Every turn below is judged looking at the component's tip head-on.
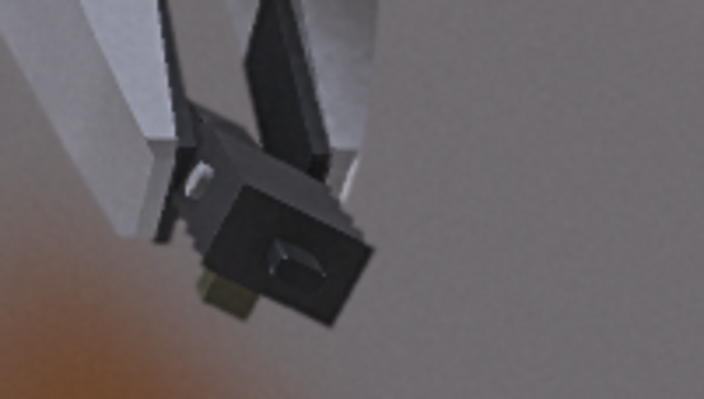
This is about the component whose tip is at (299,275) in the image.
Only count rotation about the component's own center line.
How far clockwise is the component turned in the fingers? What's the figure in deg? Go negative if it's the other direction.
22
